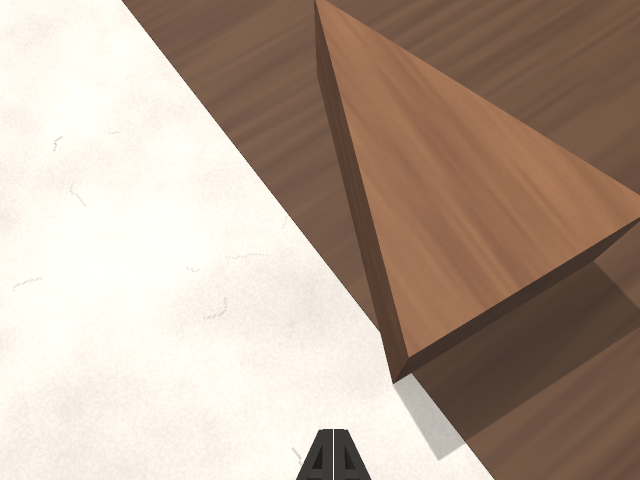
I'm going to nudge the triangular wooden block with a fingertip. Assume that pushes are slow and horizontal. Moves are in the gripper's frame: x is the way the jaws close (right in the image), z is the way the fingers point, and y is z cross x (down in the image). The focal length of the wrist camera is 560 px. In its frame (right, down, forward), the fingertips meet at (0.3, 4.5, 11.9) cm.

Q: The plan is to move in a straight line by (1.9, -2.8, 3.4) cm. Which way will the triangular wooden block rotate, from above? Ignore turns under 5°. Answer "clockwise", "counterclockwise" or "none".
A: counterclockwise
